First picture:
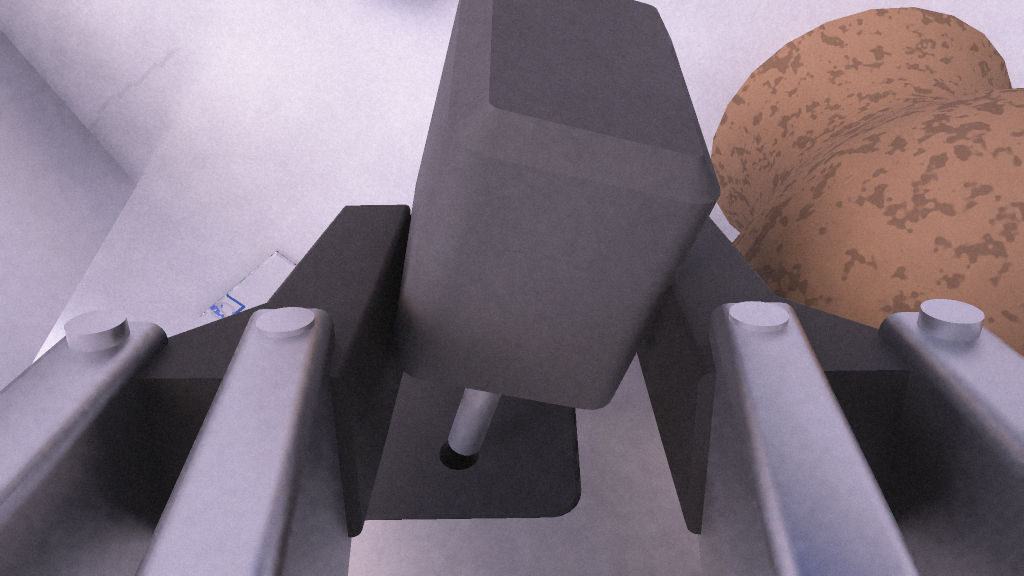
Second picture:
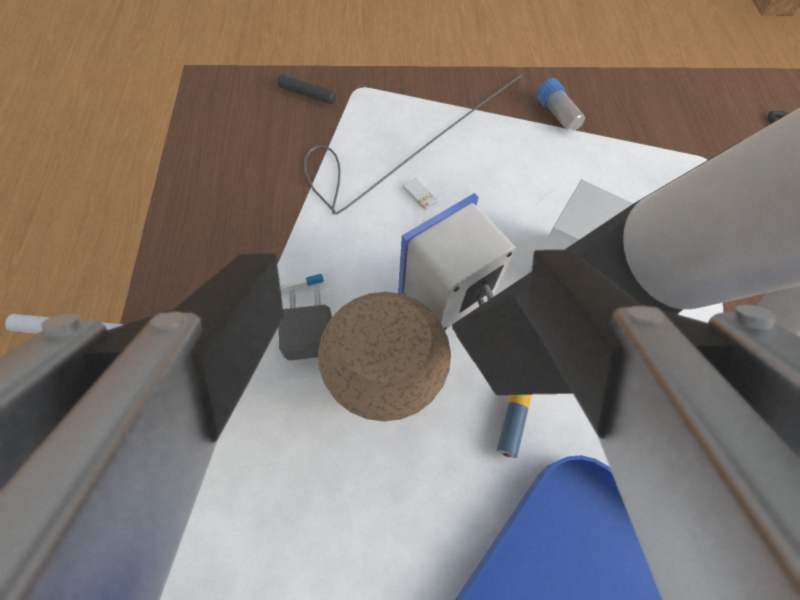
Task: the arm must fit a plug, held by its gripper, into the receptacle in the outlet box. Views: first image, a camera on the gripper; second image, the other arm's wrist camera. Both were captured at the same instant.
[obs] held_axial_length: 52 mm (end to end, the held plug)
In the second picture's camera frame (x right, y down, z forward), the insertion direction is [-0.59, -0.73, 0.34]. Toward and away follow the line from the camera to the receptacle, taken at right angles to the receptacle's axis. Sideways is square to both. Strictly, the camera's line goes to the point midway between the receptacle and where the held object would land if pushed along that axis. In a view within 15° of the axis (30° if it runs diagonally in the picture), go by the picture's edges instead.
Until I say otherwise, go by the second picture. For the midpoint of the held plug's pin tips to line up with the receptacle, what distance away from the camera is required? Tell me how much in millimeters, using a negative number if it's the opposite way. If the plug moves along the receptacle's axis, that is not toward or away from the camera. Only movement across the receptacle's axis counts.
0.7

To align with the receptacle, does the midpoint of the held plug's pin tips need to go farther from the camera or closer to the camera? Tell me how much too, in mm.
0.7 mm farther

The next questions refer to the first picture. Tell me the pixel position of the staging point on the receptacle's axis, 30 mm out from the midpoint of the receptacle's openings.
x=446, y=227

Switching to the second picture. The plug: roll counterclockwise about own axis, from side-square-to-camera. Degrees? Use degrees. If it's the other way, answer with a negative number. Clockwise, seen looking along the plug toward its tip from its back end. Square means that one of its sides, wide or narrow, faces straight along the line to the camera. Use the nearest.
-21

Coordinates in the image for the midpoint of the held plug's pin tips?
x=482, y=292

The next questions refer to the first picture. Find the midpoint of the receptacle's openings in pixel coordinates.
x=462, y=398

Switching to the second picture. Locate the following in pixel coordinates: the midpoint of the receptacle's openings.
x=480, y=289

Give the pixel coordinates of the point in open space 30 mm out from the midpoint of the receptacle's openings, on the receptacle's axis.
x=511, y=324

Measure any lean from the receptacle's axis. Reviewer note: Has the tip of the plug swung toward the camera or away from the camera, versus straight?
The tip has swung 7° away from the camera.

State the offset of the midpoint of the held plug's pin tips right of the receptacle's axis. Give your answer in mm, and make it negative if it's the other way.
-0.4

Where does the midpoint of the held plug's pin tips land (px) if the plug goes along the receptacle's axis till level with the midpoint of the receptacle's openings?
x=480, y=290

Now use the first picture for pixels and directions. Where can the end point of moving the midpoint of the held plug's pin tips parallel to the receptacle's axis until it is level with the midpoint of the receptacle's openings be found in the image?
x=467, y=400

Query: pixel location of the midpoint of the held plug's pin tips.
x=466, y=388

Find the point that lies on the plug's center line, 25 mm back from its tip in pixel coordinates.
x=514, y=251

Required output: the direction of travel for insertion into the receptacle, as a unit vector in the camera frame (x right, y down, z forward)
[0.03, 0.75, 0.66]

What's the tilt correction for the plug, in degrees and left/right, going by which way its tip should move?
17° right

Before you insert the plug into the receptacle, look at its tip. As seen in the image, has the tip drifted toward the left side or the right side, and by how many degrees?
The left side, 17 degrees
